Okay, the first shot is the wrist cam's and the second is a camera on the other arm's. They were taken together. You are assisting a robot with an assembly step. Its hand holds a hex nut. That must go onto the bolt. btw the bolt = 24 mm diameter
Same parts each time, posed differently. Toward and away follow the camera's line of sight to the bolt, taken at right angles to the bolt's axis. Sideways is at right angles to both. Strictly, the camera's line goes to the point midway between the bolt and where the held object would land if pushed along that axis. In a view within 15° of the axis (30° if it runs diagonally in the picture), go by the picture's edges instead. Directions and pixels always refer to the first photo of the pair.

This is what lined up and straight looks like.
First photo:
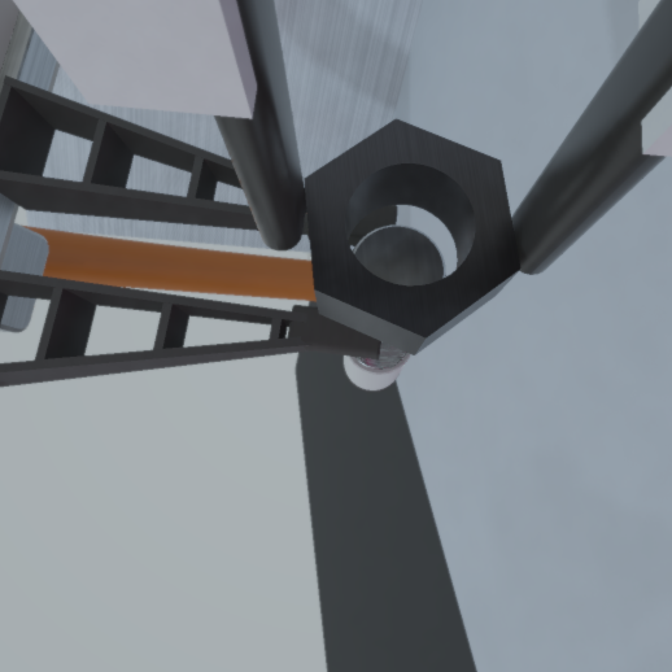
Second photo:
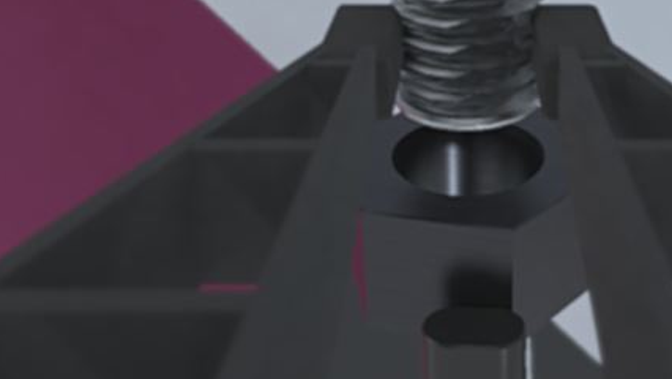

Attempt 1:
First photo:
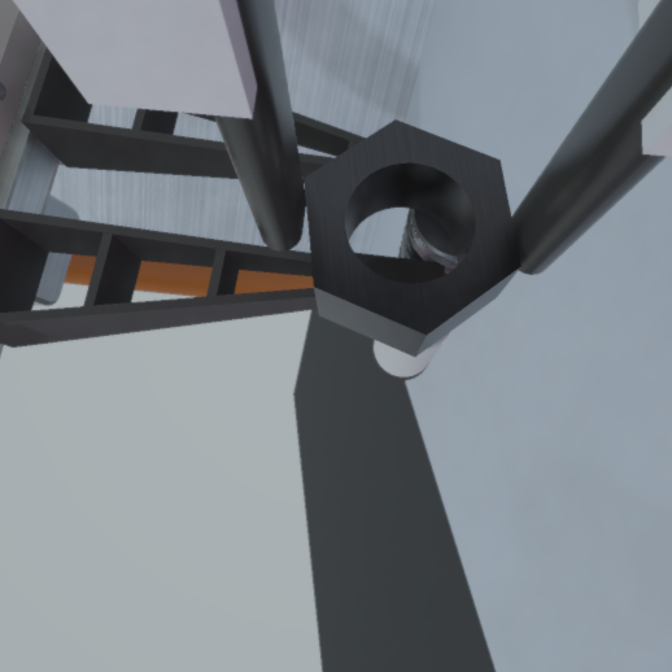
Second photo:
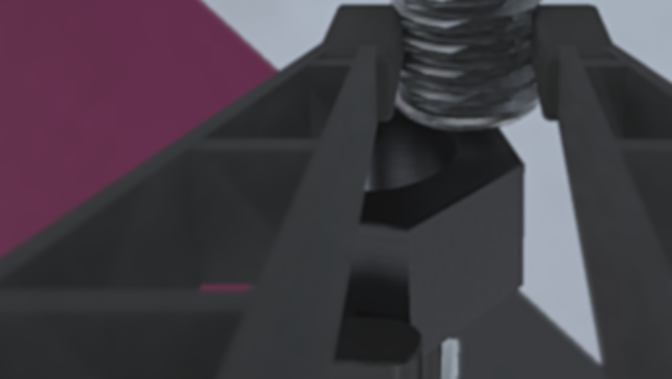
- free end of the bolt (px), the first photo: [461, 212]

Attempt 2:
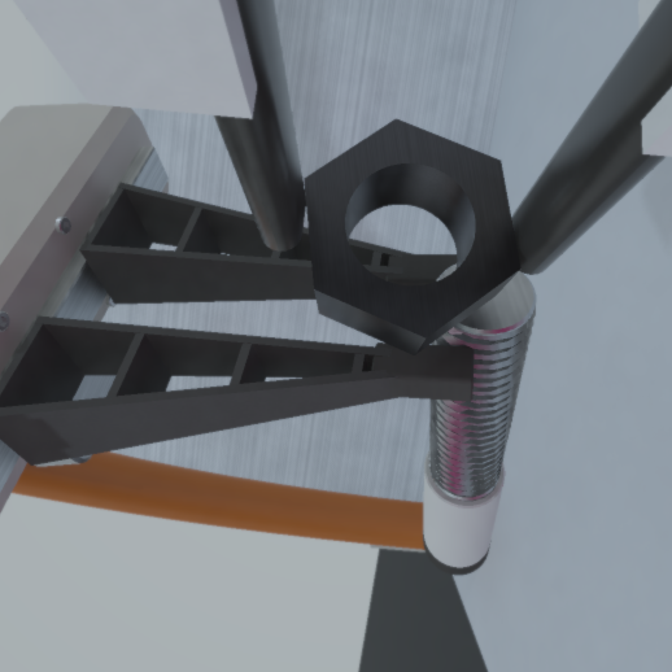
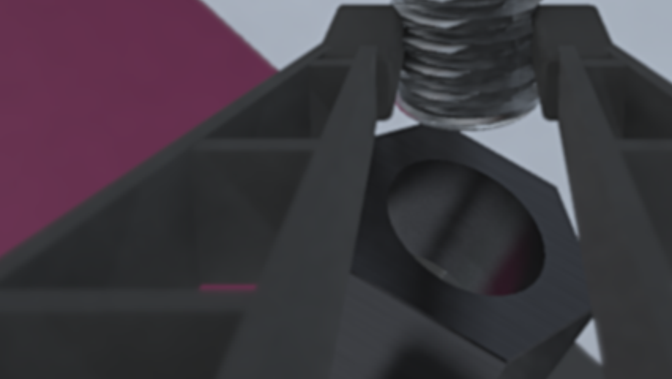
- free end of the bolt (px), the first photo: [484, 292]

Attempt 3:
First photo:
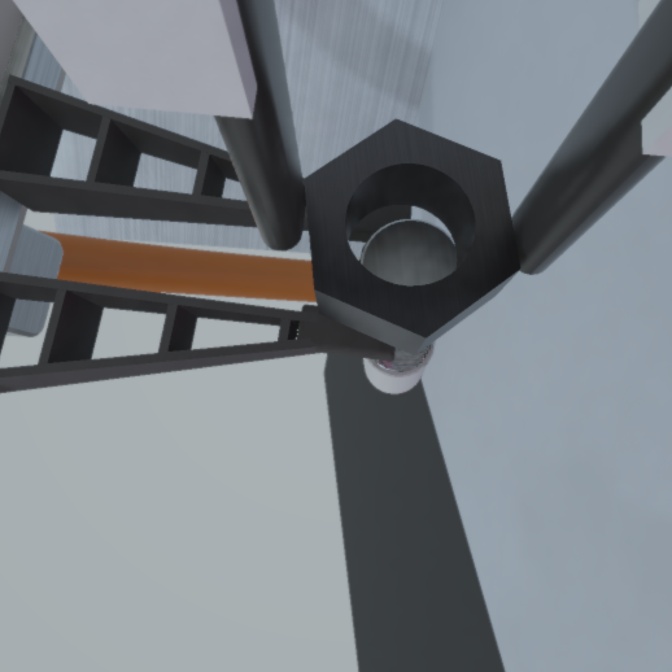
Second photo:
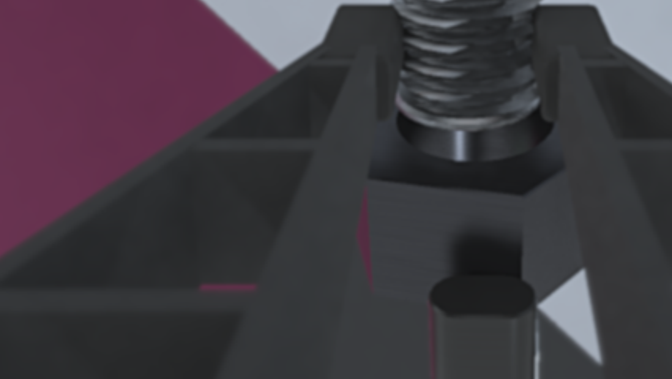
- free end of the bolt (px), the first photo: [411, 265]
